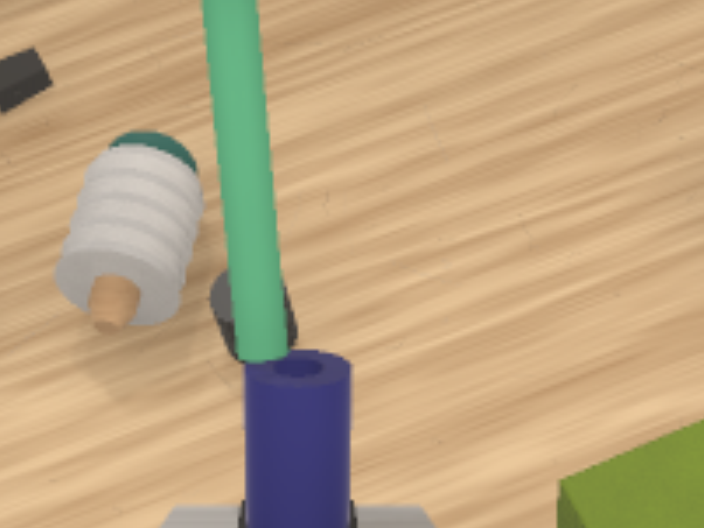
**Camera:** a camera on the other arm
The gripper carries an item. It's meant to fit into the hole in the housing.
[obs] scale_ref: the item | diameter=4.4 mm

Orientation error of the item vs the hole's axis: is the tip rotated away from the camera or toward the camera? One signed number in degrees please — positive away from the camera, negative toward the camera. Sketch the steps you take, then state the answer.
Tip at (263, 354)
20 mm back along its center line: (240, 114)
If it were straight, that would be at (260, 115)
The difference has a component of 3.3 px away from the camera
At about 2.11 px/mm, that's 3.3 / 2.11 = 1.6 mm
Its back end leans asin(1.6 / 20) = 5° that way, so its tip points toward the camera
Answer: -5
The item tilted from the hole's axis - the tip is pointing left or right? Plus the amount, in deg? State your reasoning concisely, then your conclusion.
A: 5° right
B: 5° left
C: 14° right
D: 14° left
Tip at (263, 354)
20 mm back along its center line: (240, 114)
If it were straight, that would be at (260, 115)
The difference has a component of 20.5 px left
At about 12.58 px/mm, that's 20.5 / 12.58 = 1.6 mm
Its back end leans asin(1.6 / 20) = 5° that way, so its tip points right
Answer: A
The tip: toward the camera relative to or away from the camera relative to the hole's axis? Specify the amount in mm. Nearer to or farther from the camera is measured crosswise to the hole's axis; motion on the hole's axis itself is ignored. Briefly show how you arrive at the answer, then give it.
Tip at (263, 354), hole at (297, 367)
Gap along the axis ≈ 0.4 mm
Pushed straight in, it lands at (263, 358)
Its miss has a component of 9.1 px away from the camera
Scale that way ≈ 4.09 px/mm
Offset = 9.1 / 4.09 = 2.2 mm
Answer: away, 2.2 mm
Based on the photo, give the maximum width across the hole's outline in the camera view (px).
54 px
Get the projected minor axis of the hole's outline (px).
19 px
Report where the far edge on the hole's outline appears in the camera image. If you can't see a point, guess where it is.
(297, 358)
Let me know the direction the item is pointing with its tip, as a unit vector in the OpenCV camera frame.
[0.08, 0.94, 0.33]
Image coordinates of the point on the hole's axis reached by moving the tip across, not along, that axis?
(297, 363)
